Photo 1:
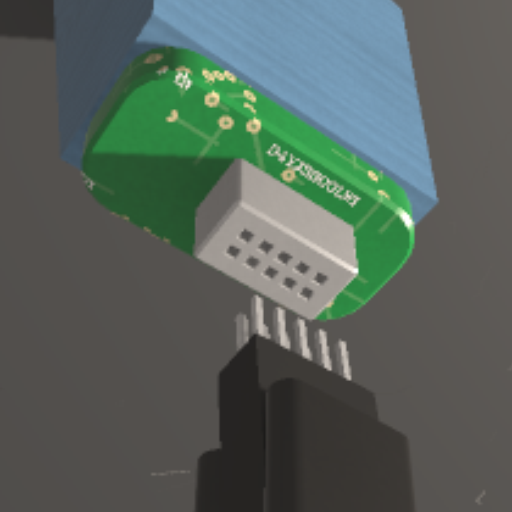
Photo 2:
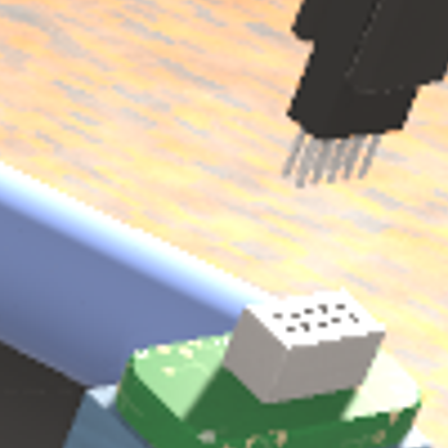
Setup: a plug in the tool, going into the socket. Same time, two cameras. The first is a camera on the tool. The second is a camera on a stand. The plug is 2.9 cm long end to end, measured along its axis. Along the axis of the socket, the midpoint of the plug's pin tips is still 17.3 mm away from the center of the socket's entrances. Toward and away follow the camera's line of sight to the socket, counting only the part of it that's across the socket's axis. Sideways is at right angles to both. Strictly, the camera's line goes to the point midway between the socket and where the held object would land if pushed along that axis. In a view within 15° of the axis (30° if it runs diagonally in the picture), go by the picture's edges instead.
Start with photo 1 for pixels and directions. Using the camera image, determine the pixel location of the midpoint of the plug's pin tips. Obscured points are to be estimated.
(291, 330)
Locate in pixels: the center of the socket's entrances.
(276, 265)
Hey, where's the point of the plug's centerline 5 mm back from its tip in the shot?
(295, 365)
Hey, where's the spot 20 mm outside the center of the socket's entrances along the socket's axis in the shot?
(280, 392)
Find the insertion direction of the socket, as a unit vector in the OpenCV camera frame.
[-0.02, -0.78, 0.63]
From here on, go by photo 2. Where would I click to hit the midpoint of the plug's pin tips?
(322, 177)
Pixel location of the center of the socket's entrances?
(315, 317)
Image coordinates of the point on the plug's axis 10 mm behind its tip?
(351, 105)
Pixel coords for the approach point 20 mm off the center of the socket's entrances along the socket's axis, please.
(373, 180)
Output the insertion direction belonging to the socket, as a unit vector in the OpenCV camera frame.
[-0.23, 0.77, 0.60]
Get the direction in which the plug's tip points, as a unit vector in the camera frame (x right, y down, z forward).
[-0.23, 0.79, 0.57]
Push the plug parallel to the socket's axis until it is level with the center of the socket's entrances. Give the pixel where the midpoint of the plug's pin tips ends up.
(273, 295)
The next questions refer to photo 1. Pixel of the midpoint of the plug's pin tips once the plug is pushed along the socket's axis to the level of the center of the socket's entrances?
(286, 222)
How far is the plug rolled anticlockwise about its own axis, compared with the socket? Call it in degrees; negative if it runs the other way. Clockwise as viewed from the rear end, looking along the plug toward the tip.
0
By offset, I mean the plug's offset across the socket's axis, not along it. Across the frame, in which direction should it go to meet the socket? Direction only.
left
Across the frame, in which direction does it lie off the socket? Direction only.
right
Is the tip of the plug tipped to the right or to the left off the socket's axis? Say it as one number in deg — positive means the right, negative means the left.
-2
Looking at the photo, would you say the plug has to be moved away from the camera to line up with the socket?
Yes
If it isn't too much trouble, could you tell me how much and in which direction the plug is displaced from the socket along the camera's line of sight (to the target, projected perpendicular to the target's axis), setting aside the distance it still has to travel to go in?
5.7 mm toward the camera
